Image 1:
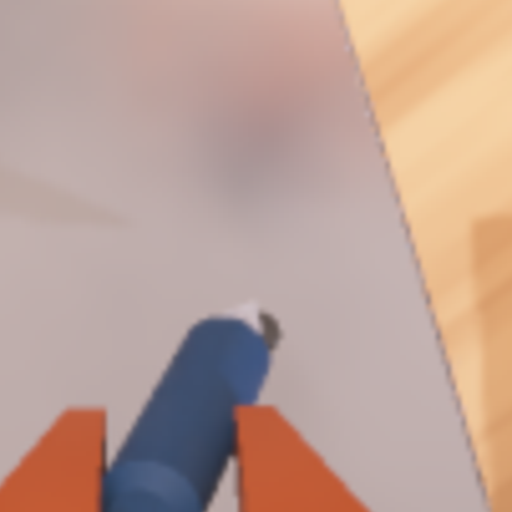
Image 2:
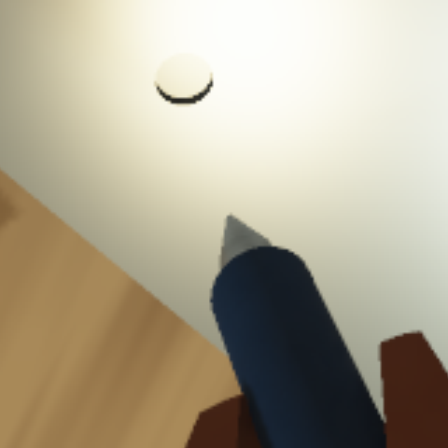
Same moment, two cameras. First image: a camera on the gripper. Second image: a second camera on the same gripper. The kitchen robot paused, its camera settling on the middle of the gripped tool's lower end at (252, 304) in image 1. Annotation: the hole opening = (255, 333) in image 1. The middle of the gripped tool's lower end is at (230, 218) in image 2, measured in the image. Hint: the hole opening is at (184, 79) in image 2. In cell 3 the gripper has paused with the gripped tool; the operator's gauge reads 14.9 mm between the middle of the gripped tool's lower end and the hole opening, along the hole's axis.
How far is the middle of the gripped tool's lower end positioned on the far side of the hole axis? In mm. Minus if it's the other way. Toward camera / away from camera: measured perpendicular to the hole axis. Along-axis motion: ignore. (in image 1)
-11

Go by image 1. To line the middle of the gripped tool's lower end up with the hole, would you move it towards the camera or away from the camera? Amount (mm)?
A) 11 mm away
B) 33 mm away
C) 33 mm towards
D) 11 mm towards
A

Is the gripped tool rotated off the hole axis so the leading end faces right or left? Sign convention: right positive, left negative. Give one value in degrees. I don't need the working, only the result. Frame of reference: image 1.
7

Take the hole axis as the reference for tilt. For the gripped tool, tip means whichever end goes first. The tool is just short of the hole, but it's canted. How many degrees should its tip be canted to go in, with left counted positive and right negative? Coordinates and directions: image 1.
+7°

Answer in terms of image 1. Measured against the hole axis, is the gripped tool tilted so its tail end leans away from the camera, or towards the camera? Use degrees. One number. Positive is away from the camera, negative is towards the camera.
1
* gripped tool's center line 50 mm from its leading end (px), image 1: (149, 506)
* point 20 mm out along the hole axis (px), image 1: (244, 399)
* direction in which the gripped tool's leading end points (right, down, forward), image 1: [0.26, -0.27, 0.93]
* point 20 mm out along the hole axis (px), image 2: (196, 166)
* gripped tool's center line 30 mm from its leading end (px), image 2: (296, 374)
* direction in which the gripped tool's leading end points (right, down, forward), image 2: [-0.25, -0.27, 0.93]
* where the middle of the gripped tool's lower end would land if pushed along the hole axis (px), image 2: (218, 151)
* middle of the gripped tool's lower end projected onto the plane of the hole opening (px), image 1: (259, 260)

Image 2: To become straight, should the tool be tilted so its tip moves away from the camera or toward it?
It should be tilted so its tip moves toward the camera.
